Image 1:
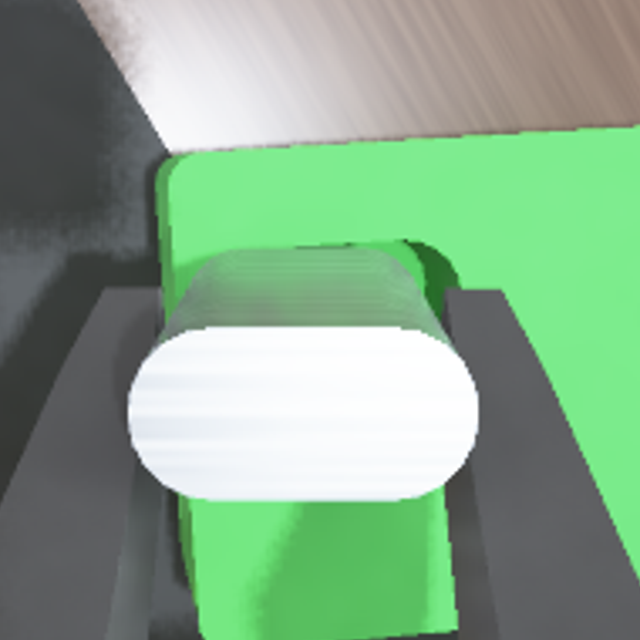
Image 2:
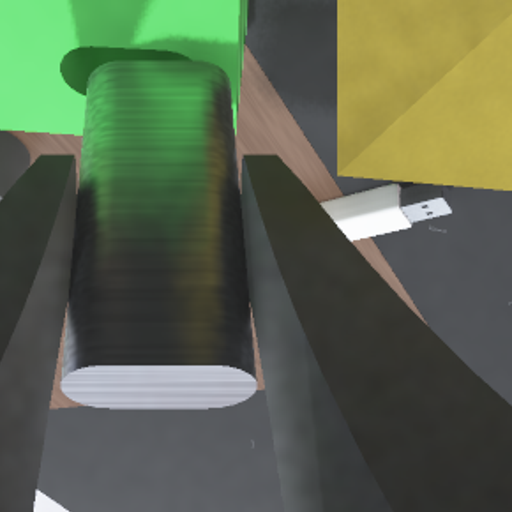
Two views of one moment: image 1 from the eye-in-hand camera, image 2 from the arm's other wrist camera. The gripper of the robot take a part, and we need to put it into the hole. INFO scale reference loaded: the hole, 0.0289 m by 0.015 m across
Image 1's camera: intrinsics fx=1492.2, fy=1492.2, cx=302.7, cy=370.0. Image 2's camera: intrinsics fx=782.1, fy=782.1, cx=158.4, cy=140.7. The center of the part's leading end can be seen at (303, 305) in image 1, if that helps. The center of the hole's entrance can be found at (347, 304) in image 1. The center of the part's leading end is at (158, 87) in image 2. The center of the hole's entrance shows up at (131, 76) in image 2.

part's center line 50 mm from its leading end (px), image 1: (303, 387)
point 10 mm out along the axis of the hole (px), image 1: (362, 312)
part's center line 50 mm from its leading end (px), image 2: (158, 316)
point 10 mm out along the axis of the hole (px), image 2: (122, 113)
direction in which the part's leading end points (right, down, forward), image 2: [0.00, -0.74, 0.67]
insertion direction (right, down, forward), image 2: [0.14, -0.76, 0.63]
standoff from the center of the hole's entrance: 2.2 mm
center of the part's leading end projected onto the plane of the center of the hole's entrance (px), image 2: (160, 79)
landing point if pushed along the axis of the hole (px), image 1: (300, 304)
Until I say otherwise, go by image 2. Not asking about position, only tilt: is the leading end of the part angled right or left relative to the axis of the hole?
left
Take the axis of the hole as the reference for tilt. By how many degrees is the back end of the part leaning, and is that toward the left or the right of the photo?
8°, toward the right.
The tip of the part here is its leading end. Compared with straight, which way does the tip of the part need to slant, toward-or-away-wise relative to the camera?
Toward the camera
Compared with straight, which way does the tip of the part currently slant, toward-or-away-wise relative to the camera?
Away from the camera
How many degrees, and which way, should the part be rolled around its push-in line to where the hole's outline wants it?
3° counterclockwise.
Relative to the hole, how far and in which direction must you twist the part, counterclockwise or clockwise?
Twist it 3° counterclockwise.
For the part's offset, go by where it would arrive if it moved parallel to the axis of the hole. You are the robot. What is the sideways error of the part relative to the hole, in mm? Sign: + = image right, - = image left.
+5.7 mm
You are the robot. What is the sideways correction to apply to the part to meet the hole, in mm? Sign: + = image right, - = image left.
-5.7 mm
